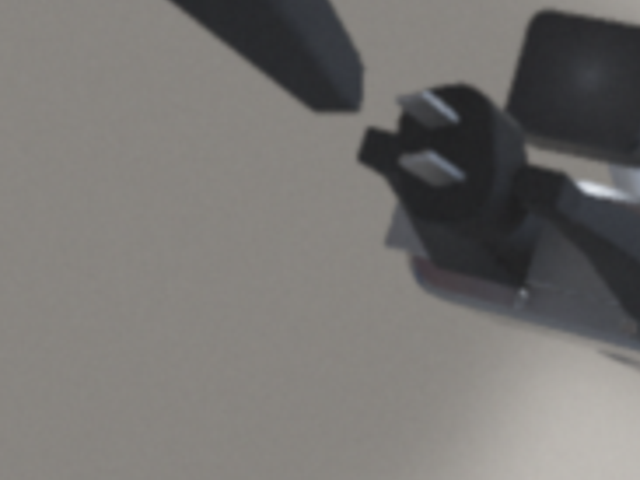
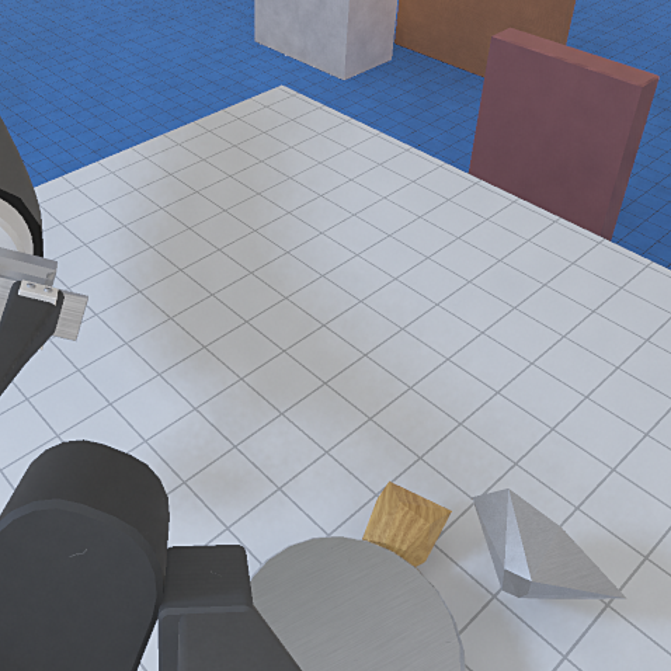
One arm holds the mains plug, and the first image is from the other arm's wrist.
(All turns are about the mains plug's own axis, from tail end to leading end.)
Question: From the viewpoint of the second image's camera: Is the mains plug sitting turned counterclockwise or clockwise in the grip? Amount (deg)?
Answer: 23 degrees clockwise
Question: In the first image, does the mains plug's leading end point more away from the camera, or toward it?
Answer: Toward
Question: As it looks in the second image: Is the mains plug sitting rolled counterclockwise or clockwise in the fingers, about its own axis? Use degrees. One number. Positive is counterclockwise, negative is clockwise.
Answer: -23
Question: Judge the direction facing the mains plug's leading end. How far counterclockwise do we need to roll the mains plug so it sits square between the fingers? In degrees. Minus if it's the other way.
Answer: -23
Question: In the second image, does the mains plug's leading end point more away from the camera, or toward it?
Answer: Away
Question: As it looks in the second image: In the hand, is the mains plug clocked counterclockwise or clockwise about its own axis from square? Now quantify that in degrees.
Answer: 23 degrees clockwise
